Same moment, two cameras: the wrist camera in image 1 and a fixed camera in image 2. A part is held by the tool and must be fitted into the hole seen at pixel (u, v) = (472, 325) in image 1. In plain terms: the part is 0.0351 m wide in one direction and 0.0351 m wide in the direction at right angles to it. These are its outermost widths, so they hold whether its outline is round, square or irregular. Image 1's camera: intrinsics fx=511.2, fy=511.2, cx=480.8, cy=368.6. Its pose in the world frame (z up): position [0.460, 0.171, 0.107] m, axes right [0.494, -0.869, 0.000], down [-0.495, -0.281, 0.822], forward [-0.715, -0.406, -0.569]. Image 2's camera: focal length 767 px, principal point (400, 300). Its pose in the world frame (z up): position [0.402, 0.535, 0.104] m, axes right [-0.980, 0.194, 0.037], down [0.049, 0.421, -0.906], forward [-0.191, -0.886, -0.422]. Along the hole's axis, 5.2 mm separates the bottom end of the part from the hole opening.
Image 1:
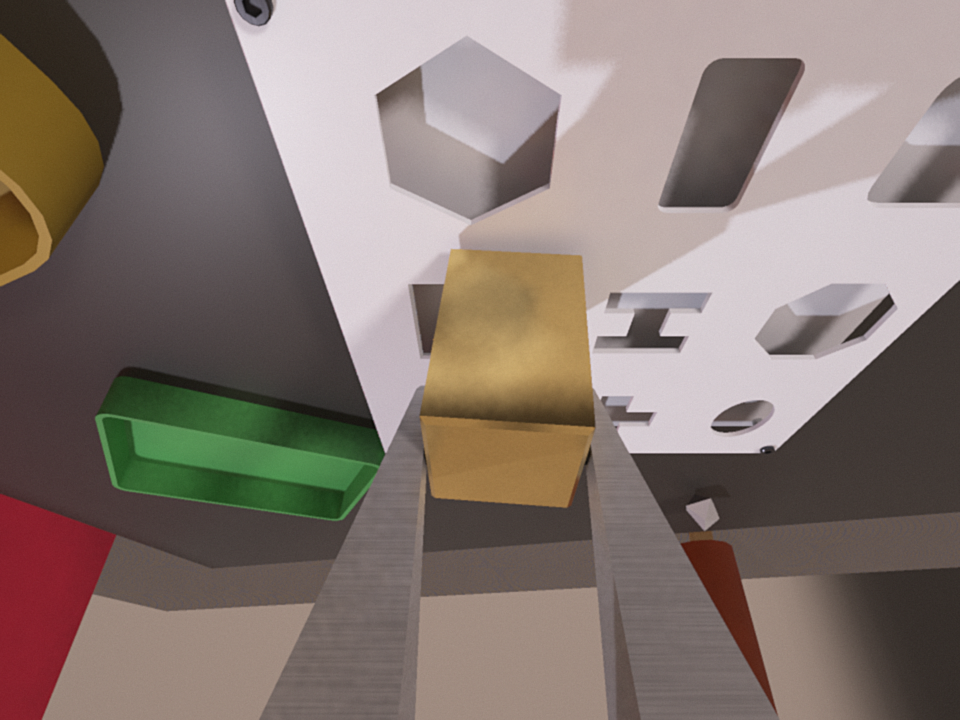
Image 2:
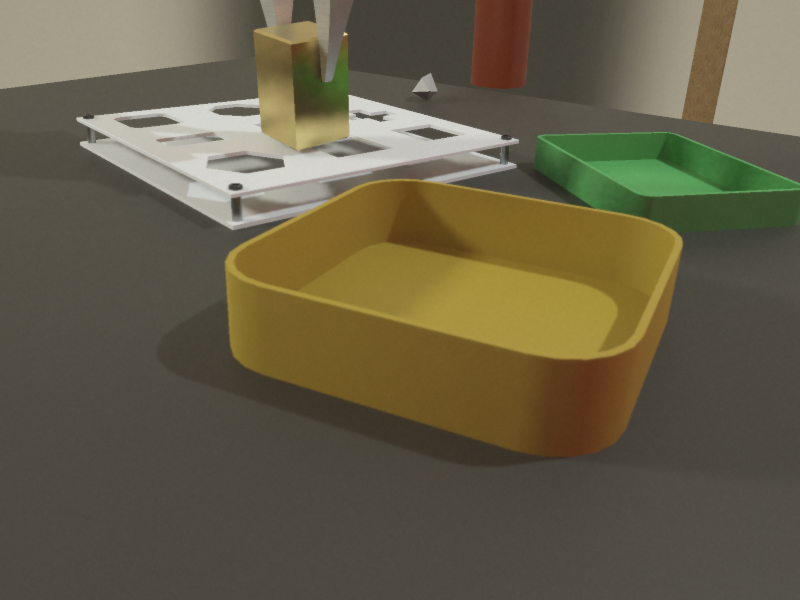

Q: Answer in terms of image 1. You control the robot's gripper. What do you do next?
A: Swing the part's rear end 4.3° right and 5.5° away from the camera, pivoting on its leading end. Move the part 12.6 mm left and 18.4 mm away from the camera. Then guide it straight in.
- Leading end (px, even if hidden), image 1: (512, 298)
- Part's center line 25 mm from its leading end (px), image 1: (509, 362)
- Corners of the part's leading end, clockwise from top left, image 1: (455, 249), (576, 255), (561, 339), (459, 333)
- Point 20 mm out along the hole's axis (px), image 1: (472, 375)
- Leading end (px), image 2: (305, 136)
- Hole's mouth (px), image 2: (345, 145)
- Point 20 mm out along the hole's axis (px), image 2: (345, 109)
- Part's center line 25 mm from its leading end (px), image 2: (303, 91)
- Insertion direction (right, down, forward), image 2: [-0.04, 0.91, 0.42]
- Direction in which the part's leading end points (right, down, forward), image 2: [-0.02, 0.85, 0.53]
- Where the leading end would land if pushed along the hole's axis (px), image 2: (305, 145)
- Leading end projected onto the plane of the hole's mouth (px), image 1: (512, 285)
